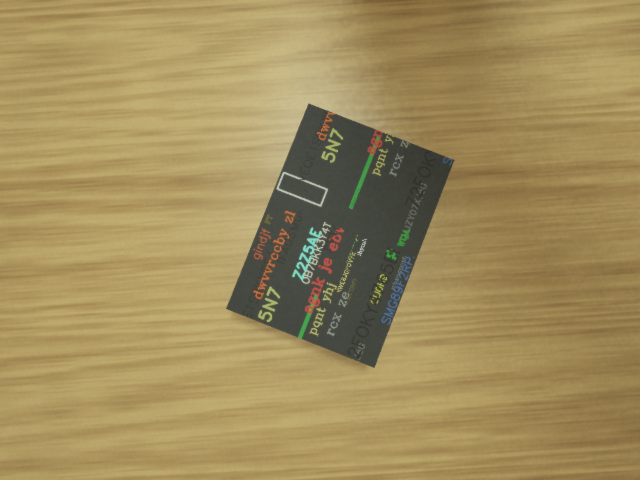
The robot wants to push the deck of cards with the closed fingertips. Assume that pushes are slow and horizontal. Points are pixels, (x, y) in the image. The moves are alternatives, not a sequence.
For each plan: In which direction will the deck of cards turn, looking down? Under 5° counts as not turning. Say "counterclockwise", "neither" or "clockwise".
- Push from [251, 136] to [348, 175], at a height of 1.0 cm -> clockwise
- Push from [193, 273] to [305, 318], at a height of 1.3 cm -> counterclockwise
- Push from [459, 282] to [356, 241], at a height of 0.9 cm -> neither
